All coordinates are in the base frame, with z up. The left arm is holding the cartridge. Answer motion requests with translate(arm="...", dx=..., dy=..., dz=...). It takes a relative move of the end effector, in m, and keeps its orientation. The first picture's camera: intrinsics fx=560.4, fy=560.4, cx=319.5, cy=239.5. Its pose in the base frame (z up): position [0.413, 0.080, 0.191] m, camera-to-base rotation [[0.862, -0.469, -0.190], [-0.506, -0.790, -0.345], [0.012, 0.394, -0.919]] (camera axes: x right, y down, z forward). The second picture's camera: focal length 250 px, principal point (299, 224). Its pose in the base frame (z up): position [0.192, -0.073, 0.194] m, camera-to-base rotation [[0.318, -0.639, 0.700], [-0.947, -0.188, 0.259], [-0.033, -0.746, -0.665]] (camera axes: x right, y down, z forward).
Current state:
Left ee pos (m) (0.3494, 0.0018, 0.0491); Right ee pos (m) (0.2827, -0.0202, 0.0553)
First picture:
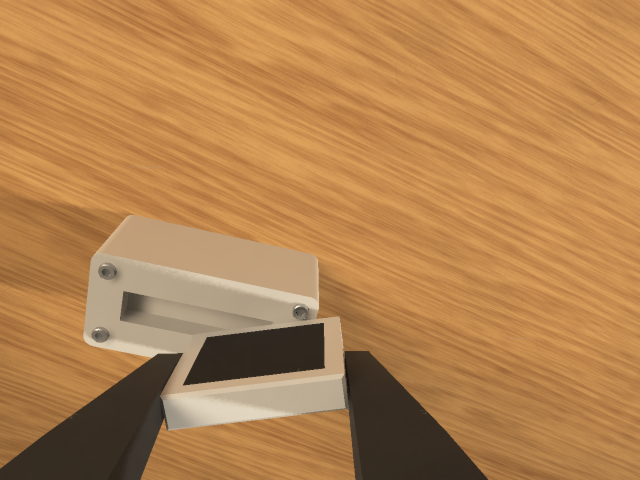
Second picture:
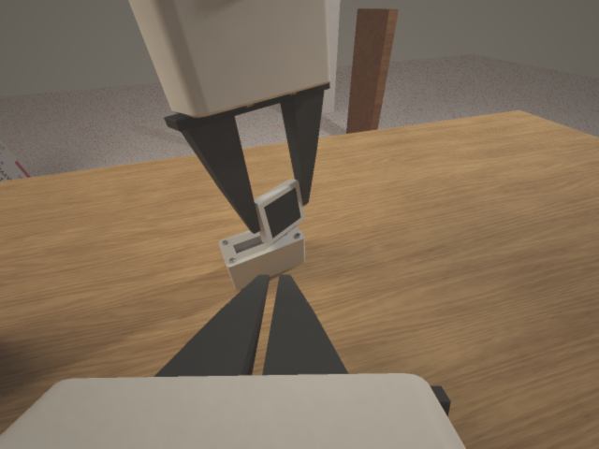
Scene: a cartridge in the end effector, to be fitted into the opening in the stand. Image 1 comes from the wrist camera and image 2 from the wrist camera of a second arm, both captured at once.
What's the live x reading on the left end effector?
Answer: 0.3494
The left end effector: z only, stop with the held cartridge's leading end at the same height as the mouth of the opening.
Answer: translate(arm="left", dx=0.0000, dy=0.0000, dz=-0.0011)
